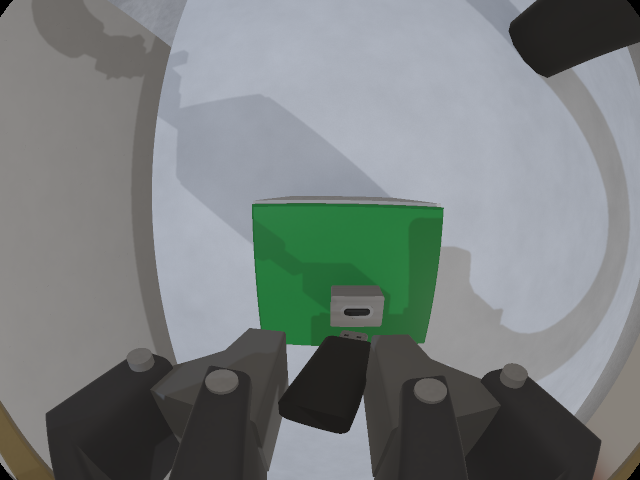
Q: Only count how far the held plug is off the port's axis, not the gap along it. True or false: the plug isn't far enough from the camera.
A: False
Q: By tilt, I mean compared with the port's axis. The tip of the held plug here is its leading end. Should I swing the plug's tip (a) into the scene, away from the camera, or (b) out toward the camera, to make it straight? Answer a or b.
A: b
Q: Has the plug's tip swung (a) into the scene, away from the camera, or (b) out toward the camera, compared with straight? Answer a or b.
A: a
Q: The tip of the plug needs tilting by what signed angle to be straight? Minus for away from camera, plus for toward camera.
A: +9°
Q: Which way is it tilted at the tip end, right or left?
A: right
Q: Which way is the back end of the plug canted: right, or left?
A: It's canted left.
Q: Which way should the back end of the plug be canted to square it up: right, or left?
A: It should be canted right.
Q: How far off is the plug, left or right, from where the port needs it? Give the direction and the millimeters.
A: 1.8 mm left
